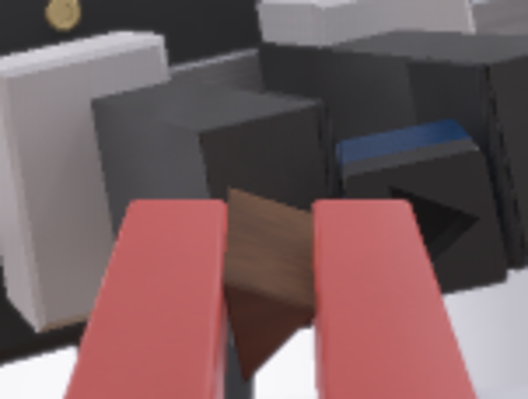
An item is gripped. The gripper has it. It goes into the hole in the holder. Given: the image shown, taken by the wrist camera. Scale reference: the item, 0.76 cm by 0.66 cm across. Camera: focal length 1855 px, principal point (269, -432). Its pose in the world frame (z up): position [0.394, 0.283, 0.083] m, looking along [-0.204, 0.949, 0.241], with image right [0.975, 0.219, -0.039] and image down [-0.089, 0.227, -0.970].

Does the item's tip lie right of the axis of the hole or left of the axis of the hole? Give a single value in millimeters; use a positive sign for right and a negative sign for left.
-15
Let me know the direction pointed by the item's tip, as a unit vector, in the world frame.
[-0.21, 0.97, 0.14]
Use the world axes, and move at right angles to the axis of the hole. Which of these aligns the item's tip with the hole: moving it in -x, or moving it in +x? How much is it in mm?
14 mm +x
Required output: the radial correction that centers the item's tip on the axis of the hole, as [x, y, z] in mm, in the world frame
[14.2, 3.3, -2.9]
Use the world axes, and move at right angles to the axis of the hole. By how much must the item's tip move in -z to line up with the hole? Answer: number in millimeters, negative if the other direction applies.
3
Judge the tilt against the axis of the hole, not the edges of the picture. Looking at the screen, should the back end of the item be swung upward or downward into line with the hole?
upward
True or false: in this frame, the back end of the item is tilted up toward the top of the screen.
False
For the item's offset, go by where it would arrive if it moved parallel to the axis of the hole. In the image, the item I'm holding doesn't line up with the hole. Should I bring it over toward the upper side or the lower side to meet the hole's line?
lower
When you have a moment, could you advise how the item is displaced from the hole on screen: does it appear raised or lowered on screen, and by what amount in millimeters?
Raised, 2 mm
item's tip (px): (264, 225)
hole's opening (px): (425, 229)
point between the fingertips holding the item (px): (269, 268)
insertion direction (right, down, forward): [0.00, 0.17, 0.98]
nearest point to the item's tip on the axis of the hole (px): (437, 254)
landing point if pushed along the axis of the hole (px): (265, 202)
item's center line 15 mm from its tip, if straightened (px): (263, 259)
